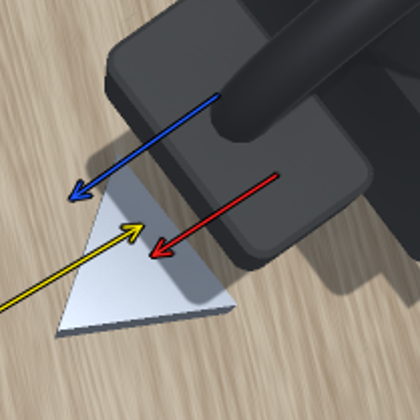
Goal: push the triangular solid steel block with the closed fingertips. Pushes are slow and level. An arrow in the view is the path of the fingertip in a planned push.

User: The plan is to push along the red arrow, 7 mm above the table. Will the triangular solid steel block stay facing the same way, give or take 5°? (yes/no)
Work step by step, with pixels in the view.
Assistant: The push goes from (276, 175) to (153, 255).
In the view, it goes mostly left.
The center of mass is at (134, 266).
The push's line passes through the center of mass.
Pushing left, through the center of mass, slides it with almost no turn.
Answer: yes
